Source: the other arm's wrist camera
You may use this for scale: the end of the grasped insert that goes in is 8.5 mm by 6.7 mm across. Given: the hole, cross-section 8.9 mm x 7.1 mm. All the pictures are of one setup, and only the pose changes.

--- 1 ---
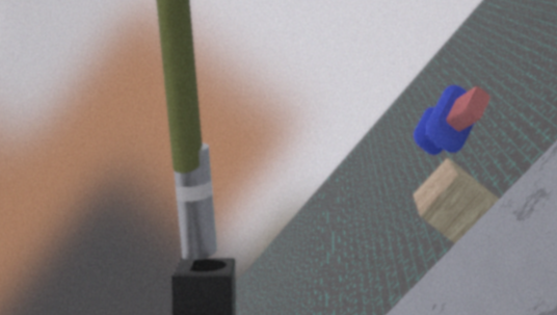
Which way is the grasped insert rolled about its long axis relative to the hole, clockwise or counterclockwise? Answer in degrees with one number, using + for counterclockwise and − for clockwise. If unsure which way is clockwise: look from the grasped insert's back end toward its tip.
0
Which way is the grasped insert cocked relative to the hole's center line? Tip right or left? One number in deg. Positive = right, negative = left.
4
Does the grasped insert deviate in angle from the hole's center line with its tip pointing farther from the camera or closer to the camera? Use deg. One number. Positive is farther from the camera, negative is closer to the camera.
7

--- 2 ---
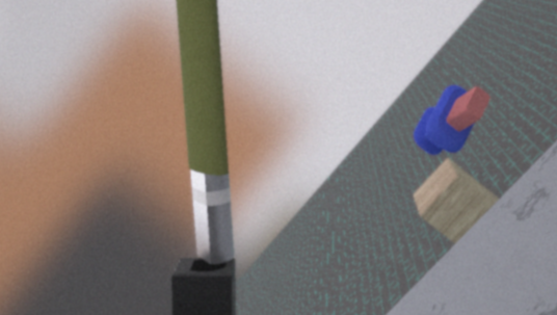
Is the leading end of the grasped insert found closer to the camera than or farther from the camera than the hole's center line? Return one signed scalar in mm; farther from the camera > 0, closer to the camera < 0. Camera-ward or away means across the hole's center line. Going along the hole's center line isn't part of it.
4.1
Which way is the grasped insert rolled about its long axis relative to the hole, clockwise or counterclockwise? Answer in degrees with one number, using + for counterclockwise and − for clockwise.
30
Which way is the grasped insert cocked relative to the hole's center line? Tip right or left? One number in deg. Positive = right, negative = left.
3
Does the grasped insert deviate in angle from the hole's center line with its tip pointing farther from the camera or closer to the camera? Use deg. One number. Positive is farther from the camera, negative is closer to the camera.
2

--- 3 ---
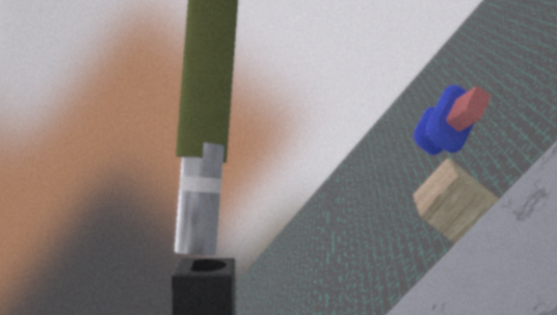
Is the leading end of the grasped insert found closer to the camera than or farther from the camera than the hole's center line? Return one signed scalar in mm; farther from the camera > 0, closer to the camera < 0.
-1.8
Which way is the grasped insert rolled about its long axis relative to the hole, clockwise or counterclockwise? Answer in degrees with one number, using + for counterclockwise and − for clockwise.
-31
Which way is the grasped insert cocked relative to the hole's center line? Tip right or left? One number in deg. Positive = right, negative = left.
-5
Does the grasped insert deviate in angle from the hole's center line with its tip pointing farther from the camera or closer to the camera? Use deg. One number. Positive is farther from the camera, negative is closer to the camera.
-12

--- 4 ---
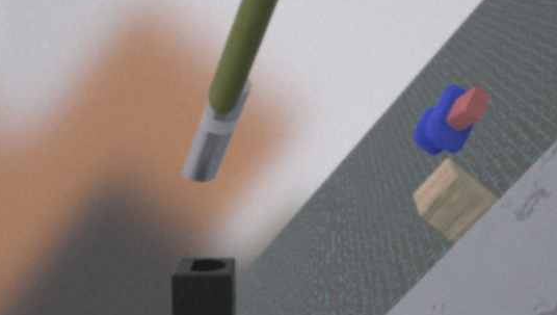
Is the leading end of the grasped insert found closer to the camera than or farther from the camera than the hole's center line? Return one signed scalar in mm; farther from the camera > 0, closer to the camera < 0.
0.2
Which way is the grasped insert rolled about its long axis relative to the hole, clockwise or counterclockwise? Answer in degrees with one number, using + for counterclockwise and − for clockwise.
-1
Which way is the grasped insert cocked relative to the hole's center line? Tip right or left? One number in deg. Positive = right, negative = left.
-17
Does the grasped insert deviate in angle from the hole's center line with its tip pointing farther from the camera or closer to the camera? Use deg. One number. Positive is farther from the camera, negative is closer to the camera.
31

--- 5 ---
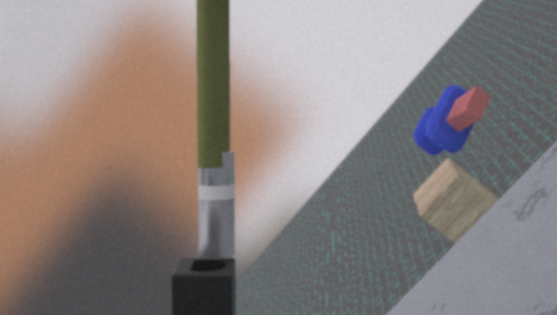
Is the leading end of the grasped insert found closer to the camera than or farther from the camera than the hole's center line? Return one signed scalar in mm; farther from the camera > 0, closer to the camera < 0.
4.3
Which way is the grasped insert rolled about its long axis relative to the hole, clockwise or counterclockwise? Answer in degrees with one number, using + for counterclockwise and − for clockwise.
-10
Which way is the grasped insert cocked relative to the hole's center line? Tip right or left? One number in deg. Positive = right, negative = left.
0
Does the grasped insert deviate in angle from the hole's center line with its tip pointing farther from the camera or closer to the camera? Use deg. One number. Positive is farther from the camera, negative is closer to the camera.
-5

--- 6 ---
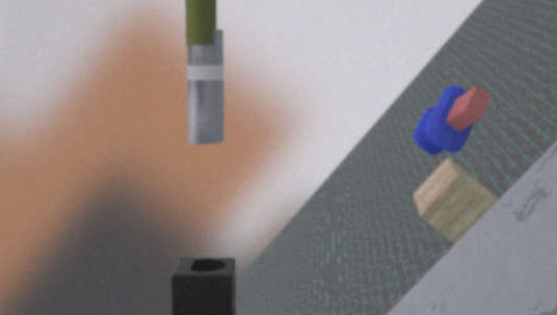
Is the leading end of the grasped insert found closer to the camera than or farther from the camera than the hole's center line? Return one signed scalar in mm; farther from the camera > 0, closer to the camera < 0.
0.0
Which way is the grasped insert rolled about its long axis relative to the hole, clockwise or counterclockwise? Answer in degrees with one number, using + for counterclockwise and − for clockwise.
0
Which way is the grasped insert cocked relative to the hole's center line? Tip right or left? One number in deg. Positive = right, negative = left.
0
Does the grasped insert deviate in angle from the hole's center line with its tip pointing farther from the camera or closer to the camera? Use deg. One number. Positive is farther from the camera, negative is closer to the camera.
0

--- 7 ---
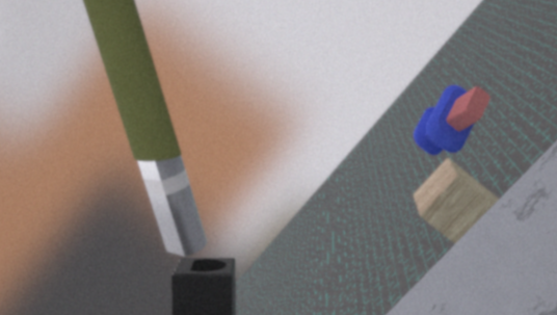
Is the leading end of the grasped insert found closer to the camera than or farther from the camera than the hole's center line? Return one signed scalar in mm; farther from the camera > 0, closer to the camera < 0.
-8.0
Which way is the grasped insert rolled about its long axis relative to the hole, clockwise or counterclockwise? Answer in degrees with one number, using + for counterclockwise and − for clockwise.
38
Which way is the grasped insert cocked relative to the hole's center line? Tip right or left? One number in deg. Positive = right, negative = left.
15
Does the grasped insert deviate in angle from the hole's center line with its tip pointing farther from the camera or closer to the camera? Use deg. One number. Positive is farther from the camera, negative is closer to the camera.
4

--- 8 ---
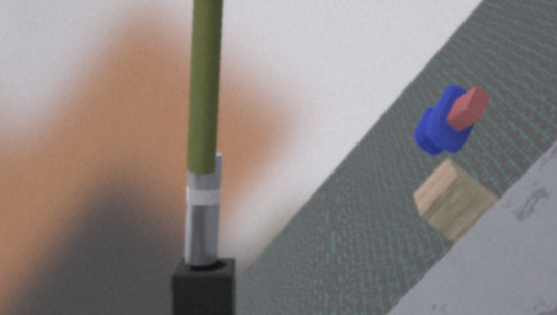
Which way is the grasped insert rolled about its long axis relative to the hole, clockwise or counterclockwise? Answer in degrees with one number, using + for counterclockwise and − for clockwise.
9
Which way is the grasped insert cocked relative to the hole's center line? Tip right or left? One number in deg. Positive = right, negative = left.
-3
